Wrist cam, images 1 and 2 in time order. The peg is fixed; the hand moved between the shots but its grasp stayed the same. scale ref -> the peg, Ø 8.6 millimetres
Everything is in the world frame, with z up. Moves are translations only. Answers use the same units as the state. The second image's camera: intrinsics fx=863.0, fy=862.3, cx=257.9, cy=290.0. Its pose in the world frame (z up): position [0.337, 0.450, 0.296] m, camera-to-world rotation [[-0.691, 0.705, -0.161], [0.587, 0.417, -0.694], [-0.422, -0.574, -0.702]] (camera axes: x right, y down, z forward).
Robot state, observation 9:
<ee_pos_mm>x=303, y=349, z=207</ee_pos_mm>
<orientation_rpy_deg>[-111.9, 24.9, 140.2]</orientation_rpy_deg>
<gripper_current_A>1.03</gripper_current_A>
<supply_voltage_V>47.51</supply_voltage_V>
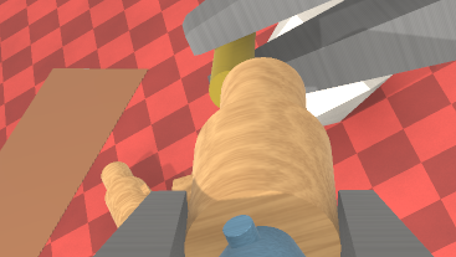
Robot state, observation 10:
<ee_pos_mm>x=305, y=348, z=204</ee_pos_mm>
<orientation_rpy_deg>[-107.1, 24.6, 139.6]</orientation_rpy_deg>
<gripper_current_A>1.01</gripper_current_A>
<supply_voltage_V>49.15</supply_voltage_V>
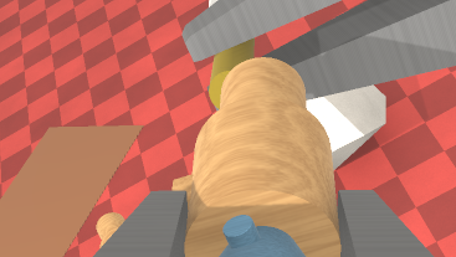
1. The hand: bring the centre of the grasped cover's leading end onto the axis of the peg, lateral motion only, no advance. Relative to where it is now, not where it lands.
x=4, y=-4, z=3
